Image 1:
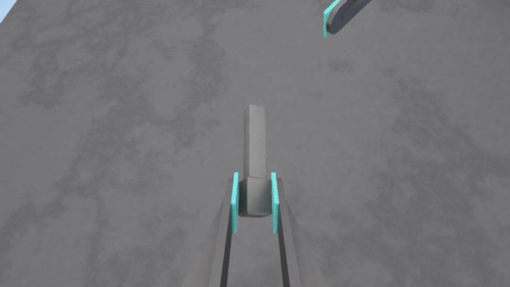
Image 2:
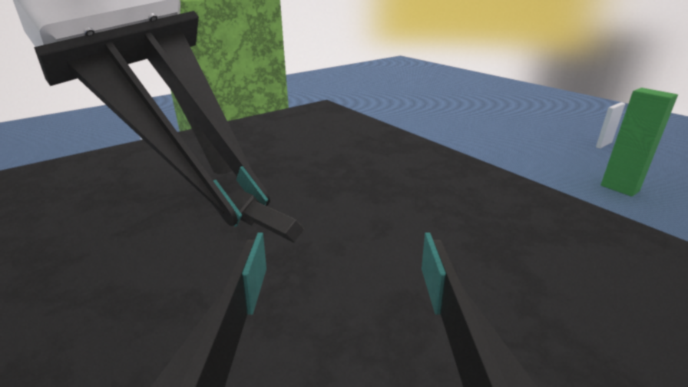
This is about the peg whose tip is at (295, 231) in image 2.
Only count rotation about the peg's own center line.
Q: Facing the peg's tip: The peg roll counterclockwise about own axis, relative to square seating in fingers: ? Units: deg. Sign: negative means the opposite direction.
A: 23
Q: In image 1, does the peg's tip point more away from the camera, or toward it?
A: away
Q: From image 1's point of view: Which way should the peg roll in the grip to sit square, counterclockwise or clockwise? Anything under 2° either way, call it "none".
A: counterclockwise
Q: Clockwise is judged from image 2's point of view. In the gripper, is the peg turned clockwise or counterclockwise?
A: counterclockwise
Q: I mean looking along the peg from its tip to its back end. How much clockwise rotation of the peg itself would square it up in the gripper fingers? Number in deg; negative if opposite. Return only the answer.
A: 23
